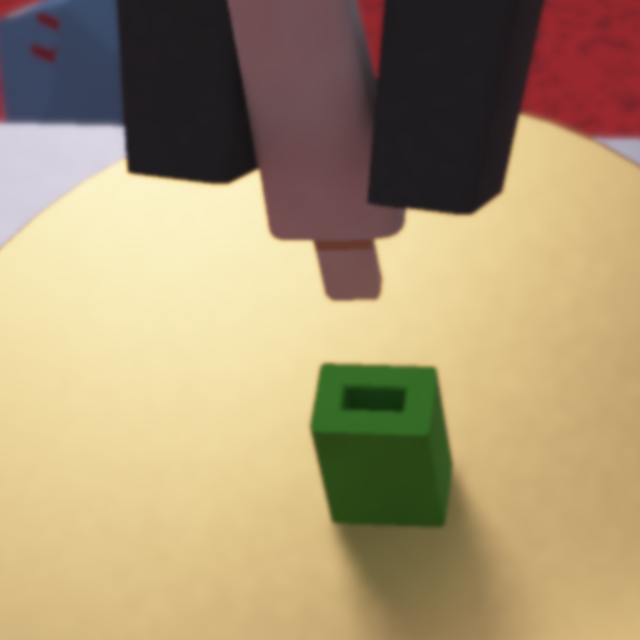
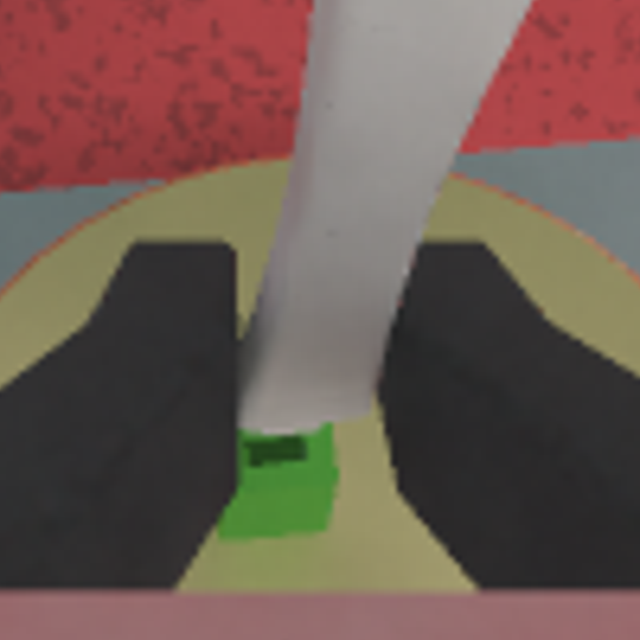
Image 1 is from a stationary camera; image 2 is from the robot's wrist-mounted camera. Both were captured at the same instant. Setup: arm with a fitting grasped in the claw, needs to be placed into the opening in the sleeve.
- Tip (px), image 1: (355, 295)
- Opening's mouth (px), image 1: (373, 398)
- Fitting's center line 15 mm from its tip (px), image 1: (324, 152)
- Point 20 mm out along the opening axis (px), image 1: (340, 232)
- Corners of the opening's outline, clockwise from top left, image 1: (344, 386), (406, 388), (403, 410), (340, 408)
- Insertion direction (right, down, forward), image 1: [0.07, 0.60, 0.80]
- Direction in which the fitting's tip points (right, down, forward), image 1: [0.09, 0.65, 0.76]
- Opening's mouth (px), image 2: (275, 449)
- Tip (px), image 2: (289, 426)
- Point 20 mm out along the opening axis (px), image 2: (288, 352)
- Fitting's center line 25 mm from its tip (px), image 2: (324, 310)
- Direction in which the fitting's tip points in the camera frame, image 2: [-0.07, 0.33, 0.94]
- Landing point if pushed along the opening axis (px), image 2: (283, 471)
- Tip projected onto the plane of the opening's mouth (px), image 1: (372, 378)
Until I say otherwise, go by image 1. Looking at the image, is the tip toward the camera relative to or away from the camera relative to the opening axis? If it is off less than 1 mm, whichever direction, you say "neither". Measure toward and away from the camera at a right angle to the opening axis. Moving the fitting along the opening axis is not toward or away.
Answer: Away
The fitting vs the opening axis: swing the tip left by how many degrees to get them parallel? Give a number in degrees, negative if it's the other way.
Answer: 0.6
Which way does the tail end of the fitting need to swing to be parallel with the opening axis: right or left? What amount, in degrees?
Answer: 0.6 deg right
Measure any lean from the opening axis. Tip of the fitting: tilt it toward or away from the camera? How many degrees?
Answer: Away, 4.0°
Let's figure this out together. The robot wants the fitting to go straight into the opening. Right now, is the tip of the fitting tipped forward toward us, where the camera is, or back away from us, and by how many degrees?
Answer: Forward toward us, 4.0 degrees.
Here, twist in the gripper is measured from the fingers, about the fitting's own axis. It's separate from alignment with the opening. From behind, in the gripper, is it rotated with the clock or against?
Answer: against
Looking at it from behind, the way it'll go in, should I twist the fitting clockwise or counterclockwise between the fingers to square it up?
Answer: clockwise
